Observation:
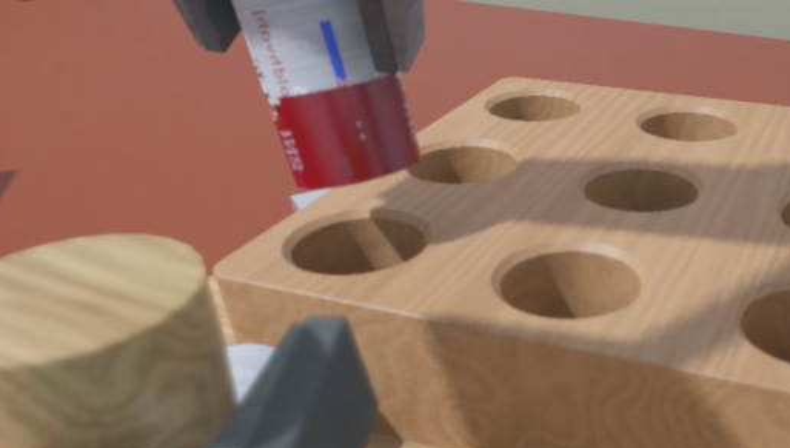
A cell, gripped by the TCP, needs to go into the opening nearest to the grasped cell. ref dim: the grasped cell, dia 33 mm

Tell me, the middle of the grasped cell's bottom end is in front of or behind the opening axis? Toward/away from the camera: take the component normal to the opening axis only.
behind

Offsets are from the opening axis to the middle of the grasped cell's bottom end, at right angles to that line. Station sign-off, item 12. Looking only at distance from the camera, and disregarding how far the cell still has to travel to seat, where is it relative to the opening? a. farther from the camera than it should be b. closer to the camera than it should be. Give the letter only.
a

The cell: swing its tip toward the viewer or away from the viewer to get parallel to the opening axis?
away

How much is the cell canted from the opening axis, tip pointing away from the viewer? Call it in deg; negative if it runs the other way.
-11

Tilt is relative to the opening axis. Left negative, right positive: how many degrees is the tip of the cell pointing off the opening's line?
7°

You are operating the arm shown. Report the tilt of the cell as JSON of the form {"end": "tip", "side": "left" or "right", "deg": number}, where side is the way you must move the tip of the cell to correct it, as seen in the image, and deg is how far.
{"end": "tip", "side": "left", "deg": 7}

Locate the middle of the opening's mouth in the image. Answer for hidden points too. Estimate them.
(358,239)

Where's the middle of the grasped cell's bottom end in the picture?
(360,171)

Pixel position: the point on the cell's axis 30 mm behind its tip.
(323,50)

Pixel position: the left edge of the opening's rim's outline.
(289,248)

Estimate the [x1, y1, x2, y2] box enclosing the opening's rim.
[289, 211, 424, 271]

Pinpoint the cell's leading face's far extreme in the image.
(359,160)

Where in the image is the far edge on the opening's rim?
(353,212)

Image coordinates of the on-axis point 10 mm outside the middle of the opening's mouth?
(351,205)

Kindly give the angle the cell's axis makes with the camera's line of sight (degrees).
80°

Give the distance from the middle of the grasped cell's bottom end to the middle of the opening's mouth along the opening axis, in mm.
17 mm

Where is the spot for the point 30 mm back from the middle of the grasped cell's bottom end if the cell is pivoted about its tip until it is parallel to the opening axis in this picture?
(338,51)

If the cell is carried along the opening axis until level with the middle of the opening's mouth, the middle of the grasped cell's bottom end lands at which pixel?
(371,231)
